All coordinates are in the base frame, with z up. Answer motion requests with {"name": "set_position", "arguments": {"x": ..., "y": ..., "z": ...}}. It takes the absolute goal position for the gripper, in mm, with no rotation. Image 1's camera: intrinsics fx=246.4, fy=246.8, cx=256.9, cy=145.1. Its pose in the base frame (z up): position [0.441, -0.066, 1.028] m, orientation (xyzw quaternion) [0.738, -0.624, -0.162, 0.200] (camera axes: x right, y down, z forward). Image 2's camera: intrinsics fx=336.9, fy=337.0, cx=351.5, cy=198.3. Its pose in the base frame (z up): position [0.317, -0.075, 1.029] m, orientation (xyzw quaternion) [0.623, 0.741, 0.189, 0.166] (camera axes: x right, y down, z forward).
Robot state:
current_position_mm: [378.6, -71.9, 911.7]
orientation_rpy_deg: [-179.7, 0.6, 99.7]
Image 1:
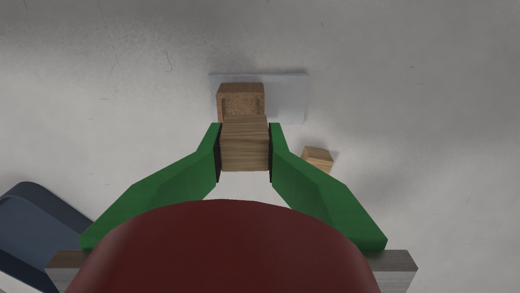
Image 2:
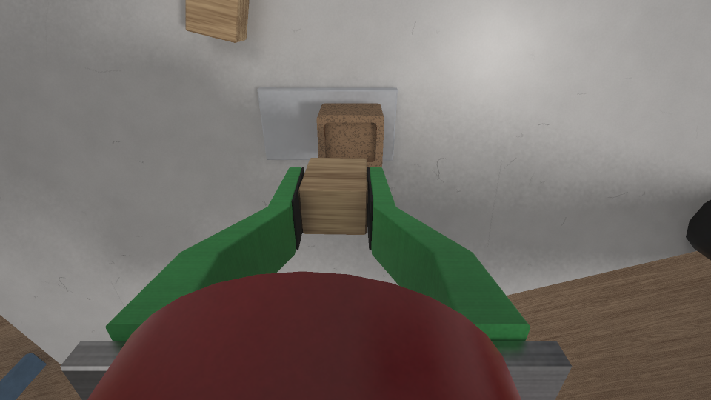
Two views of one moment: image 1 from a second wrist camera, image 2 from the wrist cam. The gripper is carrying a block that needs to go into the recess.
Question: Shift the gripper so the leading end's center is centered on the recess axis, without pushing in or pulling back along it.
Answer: {"name": "set_position", "arguments": {"x": 374.6, "y": -68.0, "z": 911.7}}
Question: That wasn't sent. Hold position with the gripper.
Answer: {"name": "set_position", "arguments": {"x": 378.6, "y": -71.9, "z": 911.7}}
